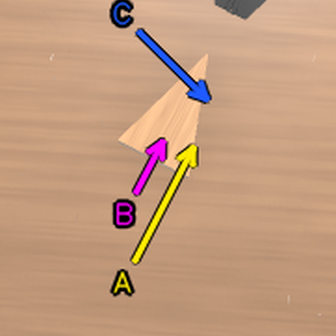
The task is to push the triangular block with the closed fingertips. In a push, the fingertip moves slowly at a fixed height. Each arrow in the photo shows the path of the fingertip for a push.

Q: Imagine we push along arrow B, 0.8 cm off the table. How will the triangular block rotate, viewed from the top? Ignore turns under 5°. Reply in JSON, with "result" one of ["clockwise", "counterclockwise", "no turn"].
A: {"result": "no turn"}
